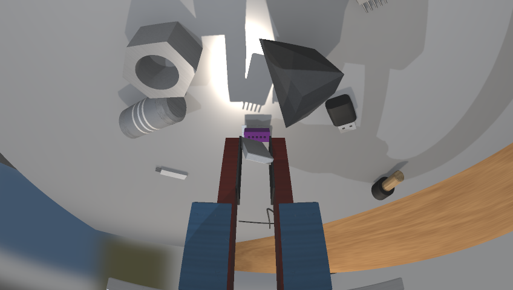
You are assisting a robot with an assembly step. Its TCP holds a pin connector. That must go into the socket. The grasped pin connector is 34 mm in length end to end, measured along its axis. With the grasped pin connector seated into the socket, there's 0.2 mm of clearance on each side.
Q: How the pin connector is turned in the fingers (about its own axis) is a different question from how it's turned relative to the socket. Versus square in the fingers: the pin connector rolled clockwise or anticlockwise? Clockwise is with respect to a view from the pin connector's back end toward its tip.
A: Clockwise
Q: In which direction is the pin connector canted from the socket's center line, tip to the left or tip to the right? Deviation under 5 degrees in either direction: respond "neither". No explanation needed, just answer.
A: Left
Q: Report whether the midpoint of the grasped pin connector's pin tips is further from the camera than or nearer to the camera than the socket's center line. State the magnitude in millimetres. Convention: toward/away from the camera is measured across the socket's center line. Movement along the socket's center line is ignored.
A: 0.4 mm further
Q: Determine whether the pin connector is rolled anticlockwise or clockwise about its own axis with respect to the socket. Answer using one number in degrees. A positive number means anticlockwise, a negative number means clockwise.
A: -18
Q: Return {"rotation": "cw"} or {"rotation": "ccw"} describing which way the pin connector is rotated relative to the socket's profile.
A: {"rotation": "cw"}
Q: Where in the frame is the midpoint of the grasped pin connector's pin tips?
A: [249, 139]
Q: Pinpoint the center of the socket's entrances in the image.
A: [256, 137]
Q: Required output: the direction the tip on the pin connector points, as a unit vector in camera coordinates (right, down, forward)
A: [-0.18, -0.31, 0.93]
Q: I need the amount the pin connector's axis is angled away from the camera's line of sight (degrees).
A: 19
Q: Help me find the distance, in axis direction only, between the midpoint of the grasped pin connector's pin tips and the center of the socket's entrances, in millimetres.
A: 3.7
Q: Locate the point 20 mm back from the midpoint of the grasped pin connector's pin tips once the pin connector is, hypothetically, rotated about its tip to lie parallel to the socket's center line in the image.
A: [248, 150]
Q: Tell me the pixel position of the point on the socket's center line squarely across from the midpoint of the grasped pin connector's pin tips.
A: [257, 138]
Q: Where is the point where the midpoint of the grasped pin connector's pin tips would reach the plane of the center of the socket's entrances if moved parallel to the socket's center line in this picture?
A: [249, 137]
